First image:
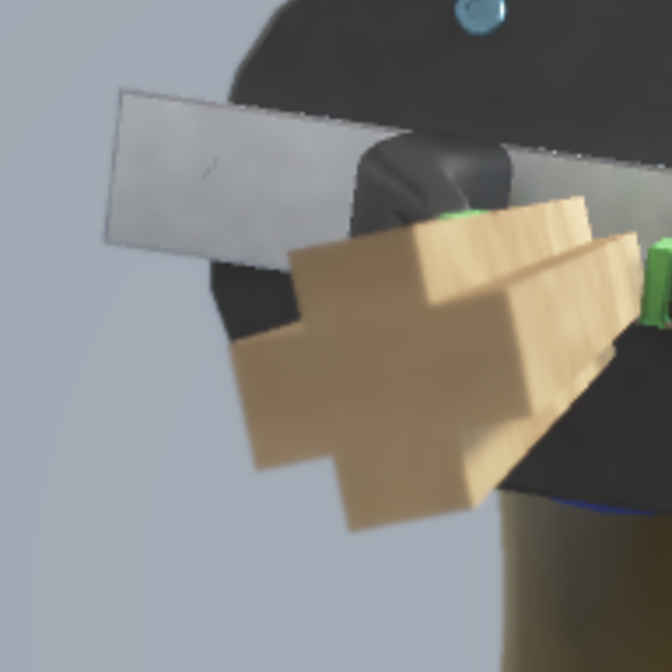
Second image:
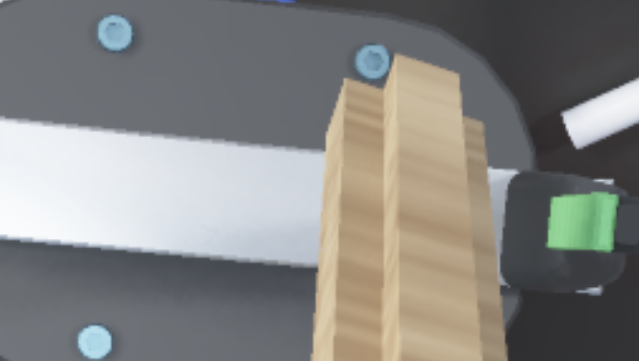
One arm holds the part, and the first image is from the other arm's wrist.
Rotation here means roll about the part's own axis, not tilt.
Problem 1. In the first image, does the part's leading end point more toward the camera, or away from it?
Toward

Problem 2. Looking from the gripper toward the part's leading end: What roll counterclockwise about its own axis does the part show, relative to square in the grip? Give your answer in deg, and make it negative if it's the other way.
-20

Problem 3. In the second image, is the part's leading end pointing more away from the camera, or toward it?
Away
